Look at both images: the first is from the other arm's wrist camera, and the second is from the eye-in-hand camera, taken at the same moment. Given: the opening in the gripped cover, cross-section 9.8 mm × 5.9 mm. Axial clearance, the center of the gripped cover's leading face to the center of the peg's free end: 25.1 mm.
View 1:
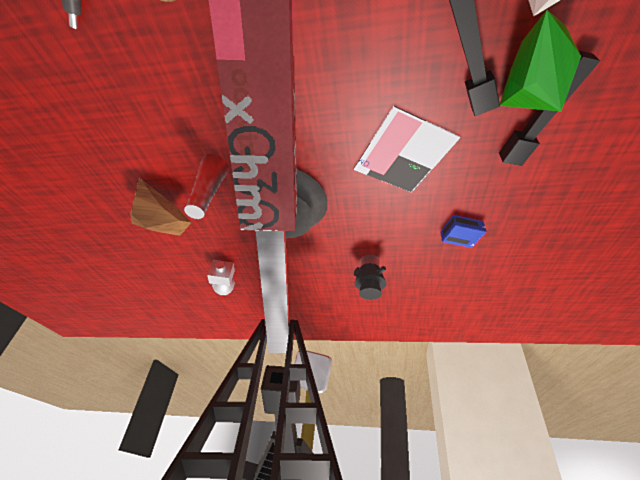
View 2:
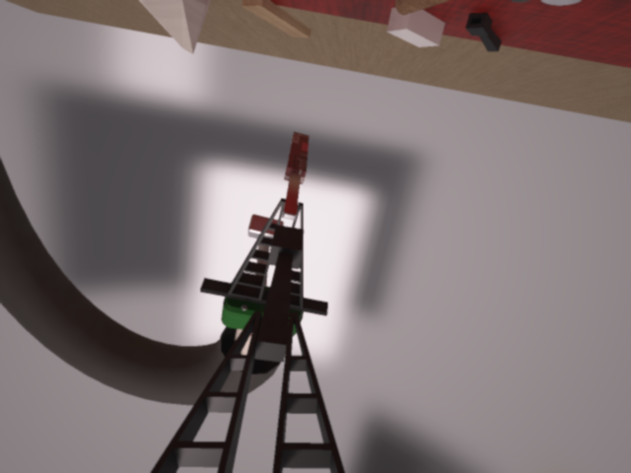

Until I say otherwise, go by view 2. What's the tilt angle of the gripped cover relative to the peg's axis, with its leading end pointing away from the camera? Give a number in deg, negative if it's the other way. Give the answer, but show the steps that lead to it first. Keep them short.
If it were straight, the gripped cover would be seen about 34° from end-on
It's seen about 34° from end-on
Its rear end leans 34 - 34 = 0°
So: 0
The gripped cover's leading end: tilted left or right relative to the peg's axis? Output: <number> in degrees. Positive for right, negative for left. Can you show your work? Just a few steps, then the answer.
Leading end at (288, 235)
50 mm back along its center line: (279, 293)
If it were straight, that would be at (281, 293)
The difference has a component of 1.5 px left
At about 2.08 px/mm, that's 1.5 / 2.08 = 0.7 mm
Its rear end leans asin(0.7 / 50) = 1° that way, so its leading end points right
So: +1
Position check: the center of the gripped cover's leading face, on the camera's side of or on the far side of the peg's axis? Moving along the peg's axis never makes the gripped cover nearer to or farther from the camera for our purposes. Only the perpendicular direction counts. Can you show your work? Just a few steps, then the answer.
Leading end at (288, 235), peg at (289, 216)
Gap along the axis ≈ 25.1 mm
Pushed straight on, it lands at (291, 214)
Its miss has a component of 2.2 px towards the camera
Scale that way ≈ 1.28 px/mm
Offset = 2.2 / 1.28 = 1.7 mm
So: camera's side
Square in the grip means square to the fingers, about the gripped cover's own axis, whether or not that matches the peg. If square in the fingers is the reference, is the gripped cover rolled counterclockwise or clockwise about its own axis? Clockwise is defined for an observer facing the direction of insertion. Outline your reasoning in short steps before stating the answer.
Across its leading end, its midline runs from (274, 233) to (302, 238)
Square in the fingers, that would run from (274, 235) to (302, 236)
So it's rolled about 9° clockwise
So: clockwise
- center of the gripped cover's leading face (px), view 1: (280, 378)
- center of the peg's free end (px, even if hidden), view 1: (279, 349)
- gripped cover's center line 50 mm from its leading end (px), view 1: (285, 427)
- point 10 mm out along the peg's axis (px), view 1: (280, 363)
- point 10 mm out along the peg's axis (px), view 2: (288, 224)
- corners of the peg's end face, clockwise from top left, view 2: (284, 213), (294, 216), (293, 219), (284, 217)
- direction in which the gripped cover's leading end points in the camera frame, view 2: [0.02, -0.56, 0.83]
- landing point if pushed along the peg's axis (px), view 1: (278, 346)
